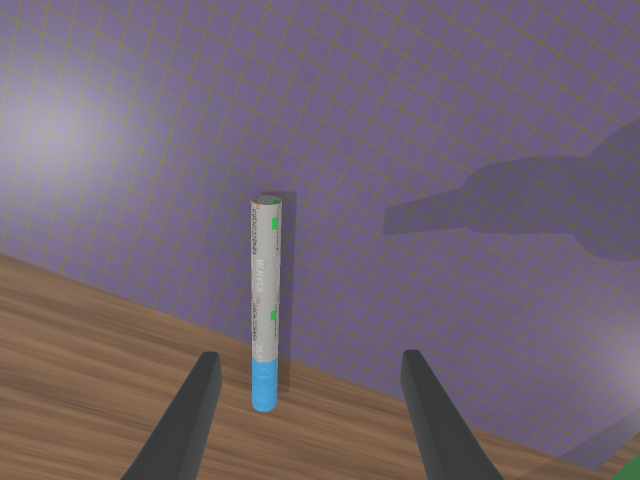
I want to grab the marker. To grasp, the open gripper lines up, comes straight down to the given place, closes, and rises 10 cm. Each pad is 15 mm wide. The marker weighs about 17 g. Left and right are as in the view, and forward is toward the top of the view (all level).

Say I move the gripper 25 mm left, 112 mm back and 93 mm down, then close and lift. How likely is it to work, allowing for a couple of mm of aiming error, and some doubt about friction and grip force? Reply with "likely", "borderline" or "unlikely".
likely
